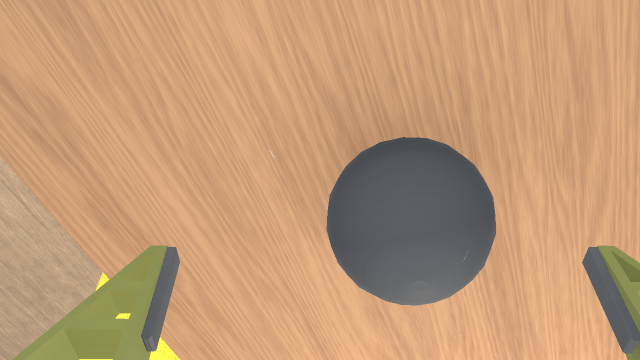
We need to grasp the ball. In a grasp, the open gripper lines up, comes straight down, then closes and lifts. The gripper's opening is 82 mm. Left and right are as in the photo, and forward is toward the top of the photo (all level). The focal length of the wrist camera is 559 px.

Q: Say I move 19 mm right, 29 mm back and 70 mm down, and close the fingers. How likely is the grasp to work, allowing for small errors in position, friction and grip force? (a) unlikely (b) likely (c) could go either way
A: a
